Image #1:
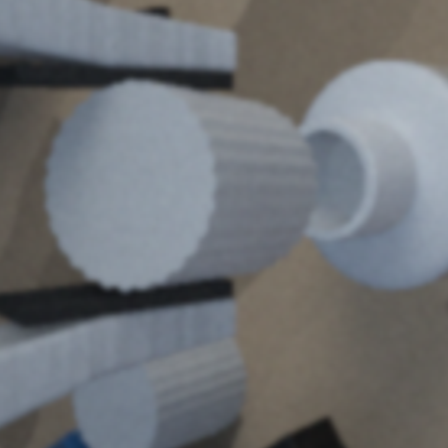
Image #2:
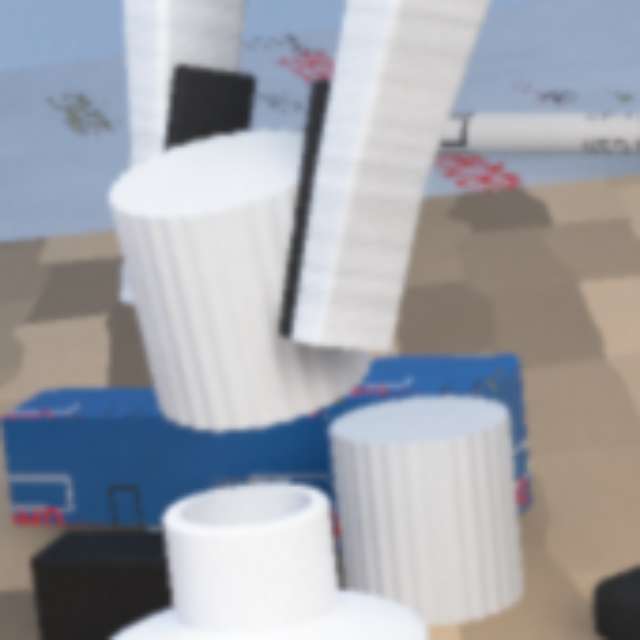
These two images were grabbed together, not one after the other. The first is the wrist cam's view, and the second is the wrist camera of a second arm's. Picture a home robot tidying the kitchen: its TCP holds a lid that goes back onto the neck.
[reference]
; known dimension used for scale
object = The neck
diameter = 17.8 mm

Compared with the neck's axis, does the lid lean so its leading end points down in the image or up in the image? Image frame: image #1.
down
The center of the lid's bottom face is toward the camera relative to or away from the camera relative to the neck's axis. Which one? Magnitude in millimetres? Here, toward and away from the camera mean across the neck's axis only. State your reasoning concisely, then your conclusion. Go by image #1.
Image #1: leading end at [241, 186], neck at [323, 180]
Image #2: leading end at [264, 382], neck at [245, 506]
Let g be the gap along the axis, d the offset away from image #1's camera, and s the offset downward in image #1
s ≈ -0.1 mm
In image #1 it looks 11.2 mm out along the axis: 0.59 g + 0.8 d = 11.2
In image #2 it looks 13.1 mm out along the axis: 0.96 g + 0.17 d + 0.21 s = 13.1
Solving: g = 12.9 mm, d = 4.5 mm
Final answer: away, 4.5 mm
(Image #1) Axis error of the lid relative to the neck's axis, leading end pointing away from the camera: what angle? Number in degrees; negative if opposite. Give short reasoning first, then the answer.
Leading end at [241, 186]
20 mm back along its center line: [150, 184]
If it were straight, that would be at [126, 196]
The difference has a component of 22.2 px toward the camera
At about 6.02 px/mm, that's 22.2 / 6.02 = 3.7 mm
Its back end leans asin(3.7 / 20) = 11° that way, so its leading end points away from the camera
Final answer: +11
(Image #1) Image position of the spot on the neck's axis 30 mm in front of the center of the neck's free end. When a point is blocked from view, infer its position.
[171, 194]
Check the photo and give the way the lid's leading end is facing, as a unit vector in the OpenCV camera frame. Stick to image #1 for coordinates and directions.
[0.38, 0.08, 0.92]
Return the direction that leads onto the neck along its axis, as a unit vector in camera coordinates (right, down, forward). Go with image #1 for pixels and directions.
[0.54, 0.00, 0.84]
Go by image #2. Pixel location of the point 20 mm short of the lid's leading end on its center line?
[225, 209]
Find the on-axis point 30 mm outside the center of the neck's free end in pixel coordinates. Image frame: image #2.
[215, 233]
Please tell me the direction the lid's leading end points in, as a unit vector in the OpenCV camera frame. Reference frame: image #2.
[0.21, 0.87, 0.44]
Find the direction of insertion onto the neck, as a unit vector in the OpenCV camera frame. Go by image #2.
[0.11, 0.95, 0.29]
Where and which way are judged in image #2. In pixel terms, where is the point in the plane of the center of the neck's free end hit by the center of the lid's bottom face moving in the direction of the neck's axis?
[277, 496]
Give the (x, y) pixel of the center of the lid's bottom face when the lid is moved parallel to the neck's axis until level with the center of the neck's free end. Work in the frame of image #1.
[299, 181]
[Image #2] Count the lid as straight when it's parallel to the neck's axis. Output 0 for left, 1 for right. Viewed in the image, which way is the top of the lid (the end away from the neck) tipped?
0
